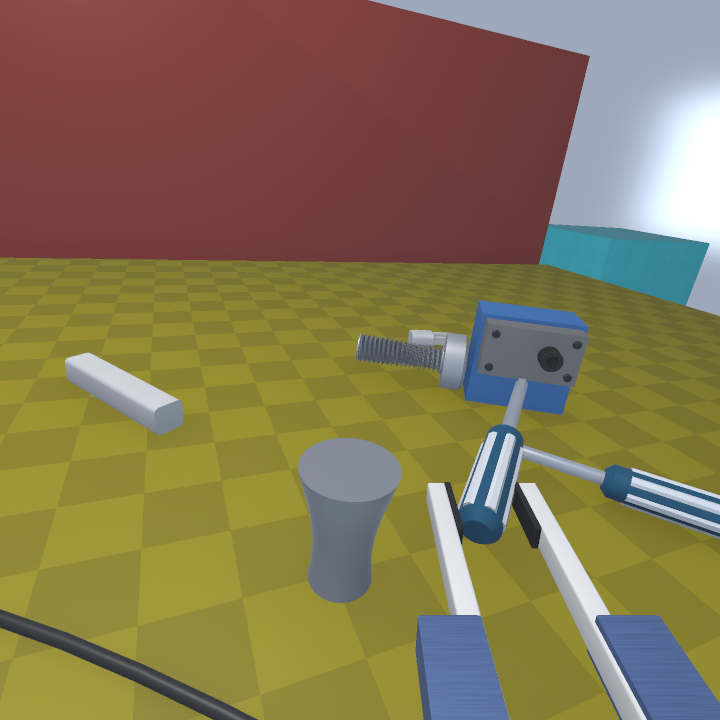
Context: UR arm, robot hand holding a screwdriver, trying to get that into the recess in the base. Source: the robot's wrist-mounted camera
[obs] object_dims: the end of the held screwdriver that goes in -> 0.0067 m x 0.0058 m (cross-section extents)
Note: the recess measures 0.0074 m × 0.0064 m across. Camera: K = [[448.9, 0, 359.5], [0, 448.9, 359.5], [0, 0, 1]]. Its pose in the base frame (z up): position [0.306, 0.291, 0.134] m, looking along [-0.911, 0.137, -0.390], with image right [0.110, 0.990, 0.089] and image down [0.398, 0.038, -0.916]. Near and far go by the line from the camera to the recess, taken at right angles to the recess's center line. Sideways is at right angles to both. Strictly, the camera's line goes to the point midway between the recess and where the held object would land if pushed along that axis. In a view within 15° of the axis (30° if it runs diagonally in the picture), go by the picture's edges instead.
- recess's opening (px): [552, 362]
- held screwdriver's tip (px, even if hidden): [522, 382]
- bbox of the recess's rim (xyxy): [545, 356, 558, 367]
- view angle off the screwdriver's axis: 28°
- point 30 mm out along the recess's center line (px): [565, 384]
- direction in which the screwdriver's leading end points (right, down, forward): [0.43, -0.40, 0.81]
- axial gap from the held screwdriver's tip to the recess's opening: 11.4 mm
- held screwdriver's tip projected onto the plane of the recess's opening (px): [518, 374]
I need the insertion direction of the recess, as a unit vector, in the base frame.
[-0.96, 0.27, 0.00]
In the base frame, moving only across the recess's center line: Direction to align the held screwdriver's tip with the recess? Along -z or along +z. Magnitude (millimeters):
+z, 10.5 mm
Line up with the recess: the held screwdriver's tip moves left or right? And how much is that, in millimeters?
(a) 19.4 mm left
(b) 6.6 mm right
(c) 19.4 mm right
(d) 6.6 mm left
c
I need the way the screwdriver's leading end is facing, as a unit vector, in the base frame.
[-0.85, 0.52, 0.09]
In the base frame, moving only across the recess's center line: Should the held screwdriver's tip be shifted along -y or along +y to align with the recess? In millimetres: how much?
+y, 15.8 mm
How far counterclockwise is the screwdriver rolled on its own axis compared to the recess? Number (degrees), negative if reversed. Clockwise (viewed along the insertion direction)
5
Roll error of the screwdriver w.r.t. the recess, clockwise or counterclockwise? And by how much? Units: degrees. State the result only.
counterclockwise, 5°
